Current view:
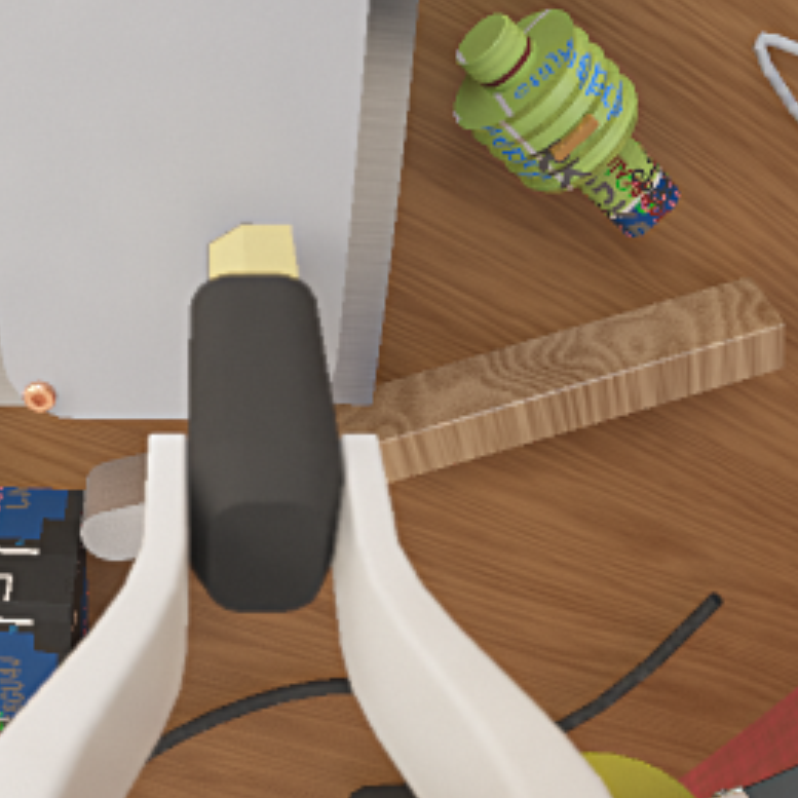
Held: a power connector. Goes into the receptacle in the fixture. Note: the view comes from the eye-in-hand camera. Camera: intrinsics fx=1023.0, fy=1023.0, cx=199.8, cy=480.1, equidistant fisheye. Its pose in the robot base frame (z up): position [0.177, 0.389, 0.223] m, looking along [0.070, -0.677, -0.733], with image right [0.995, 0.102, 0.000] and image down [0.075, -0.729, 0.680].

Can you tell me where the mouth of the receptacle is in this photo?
[247, 287]
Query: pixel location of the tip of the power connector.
[248, 287]
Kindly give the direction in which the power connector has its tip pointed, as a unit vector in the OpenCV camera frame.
[0.00, -0.68, 0.73]
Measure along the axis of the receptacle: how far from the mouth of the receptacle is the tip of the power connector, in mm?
5.5 mm
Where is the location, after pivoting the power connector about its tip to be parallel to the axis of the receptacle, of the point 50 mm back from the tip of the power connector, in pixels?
[264, 535]
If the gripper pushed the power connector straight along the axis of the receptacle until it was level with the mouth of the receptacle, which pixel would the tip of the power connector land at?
[246, 268]
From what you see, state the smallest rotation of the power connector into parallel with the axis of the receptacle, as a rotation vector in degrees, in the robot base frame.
[0, 0, 0]
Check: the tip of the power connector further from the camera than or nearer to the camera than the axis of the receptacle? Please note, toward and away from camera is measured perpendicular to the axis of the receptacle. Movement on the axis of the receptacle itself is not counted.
nearer
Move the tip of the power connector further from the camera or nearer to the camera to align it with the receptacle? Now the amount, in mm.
further, 3.3 mm
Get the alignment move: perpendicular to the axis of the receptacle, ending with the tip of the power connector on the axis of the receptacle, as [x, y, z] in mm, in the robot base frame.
[0.5, -3.3, 0.0]
